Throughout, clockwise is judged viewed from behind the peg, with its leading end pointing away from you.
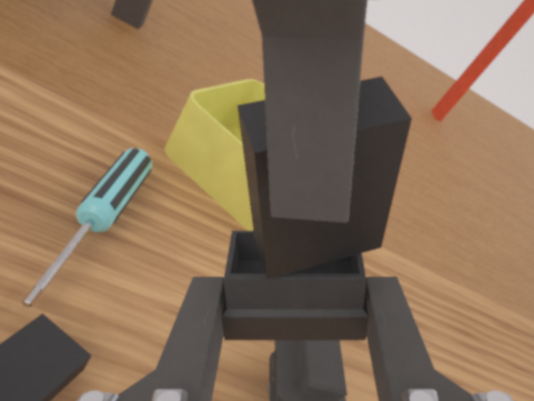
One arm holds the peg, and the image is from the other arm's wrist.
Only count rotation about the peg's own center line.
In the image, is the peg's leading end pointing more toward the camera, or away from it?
away

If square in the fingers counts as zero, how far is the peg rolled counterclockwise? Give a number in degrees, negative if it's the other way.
24.4
